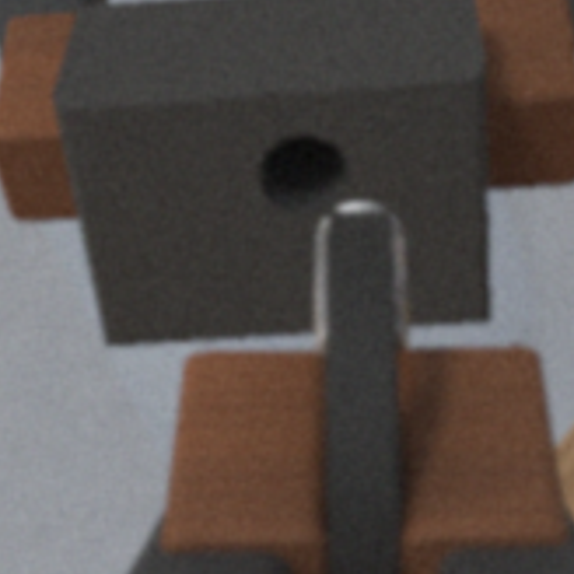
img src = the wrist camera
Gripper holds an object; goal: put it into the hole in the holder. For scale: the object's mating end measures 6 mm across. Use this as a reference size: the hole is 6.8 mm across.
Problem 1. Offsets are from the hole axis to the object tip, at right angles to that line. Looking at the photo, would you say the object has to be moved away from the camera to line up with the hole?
Yes
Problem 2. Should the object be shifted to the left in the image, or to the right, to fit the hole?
It should be shifted to the left.
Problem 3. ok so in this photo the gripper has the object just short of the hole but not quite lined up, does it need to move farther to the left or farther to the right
farther to the left
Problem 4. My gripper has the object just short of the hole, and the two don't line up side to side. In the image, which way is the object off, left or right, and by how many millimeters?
Right, 4.0 mm
